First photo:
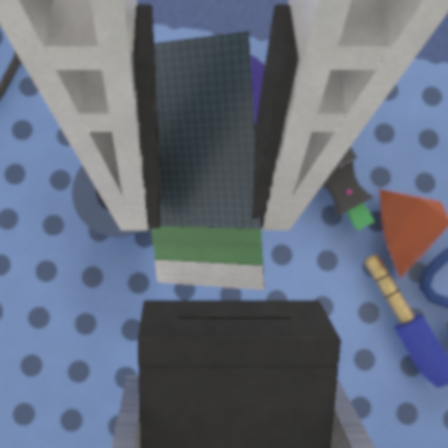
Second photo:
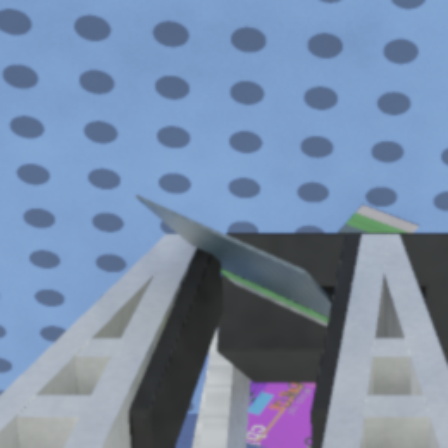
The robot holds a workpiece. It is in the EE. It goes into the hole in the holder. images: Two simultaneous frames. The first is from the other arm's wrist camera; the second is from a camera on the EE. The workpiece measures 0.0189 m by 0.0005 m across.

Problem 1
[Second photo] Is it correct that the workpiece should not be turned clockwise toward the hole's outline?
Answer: Yes
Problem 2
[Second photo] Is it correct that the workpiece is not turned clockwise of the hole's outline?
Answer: No
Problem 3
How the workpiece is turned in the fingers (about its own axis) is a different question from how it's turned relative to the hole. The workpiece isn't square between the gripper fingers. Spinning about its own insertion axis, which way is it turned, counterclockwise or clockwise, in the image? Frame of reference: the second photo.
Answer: clockwise
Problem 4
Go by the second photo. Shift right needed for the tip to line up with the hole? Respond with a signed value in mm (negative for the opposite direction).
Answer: +4.9
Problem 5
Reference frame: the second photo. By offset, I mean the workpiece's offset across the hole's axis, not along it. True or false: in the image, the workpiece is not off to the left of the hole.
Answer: False
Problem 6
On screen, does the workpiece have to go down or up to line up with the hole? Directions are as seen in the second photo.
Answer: Up
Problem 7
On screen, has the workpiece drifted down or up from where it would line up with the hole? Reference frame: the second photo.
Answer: Down
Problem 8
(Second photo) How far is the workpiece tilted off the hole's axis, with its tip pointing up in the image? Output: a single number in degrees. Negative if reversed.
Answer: -1
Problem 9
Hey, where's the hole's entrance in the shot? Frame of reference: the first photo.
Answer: (235, 317)
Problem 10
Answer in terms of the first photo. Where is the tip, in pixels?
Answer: (209, 285)
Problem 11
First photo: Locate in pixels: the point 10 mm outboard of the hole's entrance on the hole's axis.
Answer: (237, 263)
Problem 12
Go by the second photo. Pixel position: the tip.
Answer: (302, 312)
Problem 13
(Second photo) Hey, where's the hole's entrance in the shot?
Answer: (349, 290)
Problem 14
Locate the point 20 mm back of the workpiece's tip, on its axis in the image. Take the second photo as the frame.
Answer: (264, 276)
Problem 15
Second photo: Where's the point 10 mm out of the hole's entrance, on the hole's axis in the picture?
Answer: (343, 274)
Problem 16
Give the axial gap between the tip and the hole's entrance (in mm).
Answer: 7.8
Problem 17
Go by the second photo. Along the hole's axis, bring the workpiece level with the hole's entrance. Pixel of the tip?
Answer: (309, 323)
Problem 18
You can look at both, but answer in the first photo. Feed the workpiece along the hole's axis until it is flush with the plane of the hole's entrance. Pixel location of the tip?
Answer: (208, 328)
